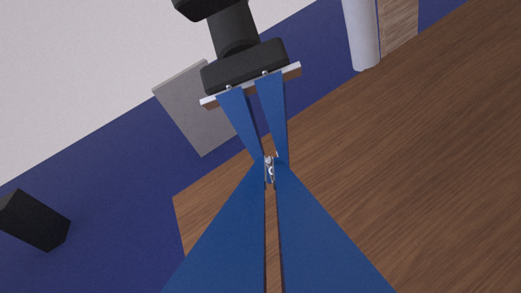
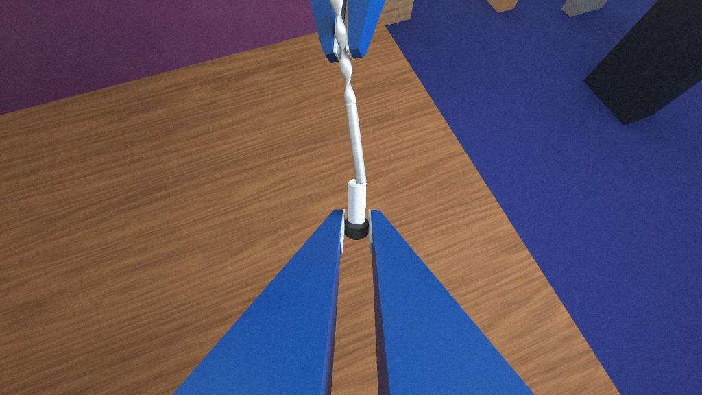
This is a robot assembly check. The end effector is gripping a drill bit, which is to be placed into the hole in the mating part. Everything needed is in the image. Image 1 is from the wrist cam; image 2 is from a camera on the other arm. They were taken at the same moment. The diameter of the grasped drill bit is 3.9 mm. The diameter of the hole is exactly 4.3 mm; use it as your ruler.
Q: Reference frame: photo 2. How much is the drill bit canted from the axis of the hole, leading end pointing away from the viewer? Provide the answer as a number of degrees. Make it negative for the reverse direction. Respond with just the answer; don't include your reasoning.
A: -7.2
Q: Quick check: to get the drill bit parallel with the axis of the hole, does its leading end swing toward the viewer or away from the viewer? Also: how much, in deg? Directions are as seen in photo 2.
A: 7.2° away
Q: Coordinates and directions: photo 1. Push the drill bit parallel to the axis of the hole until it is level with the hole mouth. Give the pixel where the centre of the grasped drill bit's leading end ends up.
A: (269, 165)
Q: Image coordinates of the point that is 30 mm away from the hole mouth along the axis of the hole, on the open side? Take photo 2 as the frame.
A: (358, 100)
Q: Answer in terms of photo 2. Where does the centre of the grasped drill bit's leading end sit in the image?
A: (361, 182)
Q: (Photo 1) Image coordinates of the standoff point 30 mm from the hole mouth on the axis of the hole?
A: (265, 166)
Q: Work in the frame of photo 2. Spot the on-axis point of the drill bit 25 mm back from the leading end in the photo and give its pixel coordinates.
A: (351, 112)
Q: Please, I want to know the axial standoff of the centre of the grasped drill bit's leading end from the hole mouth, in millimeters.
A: 1.9
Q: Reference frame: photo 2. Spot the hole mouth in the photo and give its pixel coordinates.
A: (357, 182)
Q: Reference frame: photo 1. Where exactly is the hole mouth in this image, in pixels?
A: (273, 170)
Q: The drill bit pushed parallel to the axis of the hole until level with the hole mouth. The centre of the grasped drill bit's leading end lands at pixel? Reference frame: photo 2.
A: (361, 187)
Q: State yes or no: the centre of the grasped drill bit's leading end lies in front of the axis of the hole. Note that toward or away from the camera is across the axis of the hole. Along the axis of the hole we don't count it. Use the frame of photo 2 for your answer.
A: yes
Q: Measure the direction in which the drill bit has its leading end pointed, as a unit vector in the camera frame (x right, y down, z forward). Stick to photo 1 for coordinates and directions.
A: [0.05, 0.12, 0.99]
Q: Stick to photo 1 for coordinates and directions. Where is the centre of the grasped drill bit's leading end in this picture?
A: (269, 164)
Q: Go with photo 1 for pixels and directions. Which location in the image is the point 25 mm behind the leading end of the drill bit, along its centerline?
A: (269, 163)
